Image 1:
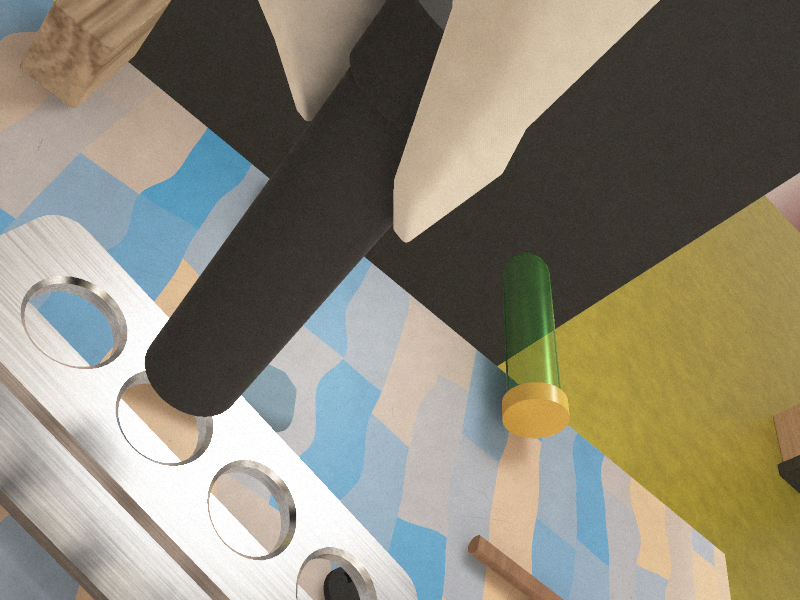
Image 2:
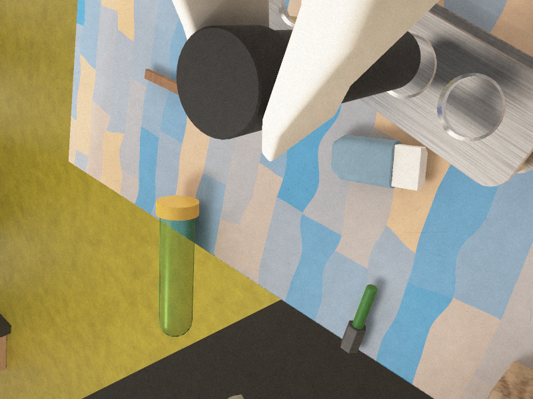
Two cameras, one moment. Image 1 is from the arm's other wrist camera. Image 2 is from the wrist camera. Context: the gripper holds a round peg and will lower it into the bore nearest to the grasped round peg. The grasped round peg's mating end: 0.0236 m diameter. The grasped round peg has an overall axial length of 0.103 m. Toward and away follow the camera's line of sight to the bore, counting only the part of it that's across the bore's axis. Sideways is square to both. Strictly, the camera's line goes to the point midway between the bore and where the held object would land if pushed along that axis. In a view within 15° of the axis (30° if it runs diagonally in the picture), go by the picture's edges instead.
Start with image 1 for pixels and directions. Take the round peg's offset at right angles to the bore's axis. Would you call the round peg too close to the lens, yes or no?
Yes
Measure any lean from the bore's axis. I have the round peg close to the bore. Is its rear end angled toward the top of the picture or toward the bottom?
Top
